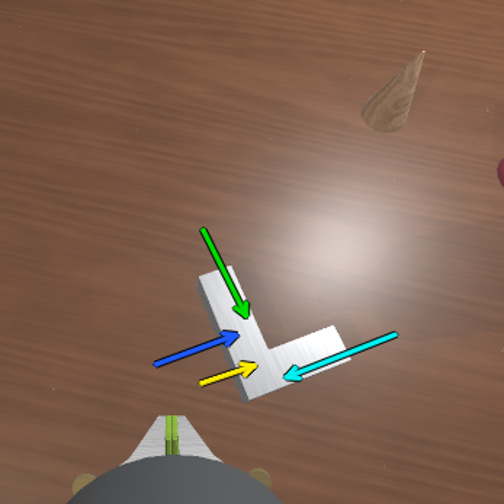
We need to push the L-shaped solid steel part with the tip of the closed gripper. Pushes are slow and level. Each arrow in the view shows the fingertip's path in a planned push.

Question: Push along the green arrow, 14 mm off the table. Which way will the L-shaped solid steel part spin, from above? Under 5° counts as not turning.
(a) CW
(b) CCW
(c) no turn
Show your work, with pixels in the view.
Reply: The push goes from [203, 229] to [246, 315].
In the view, it goes mostly down.
The center of mass is at [260, 342].
The push's line passes through the center of mass.
Pushing down, through the center of mass, slides it with almost no turn.
Answer: c
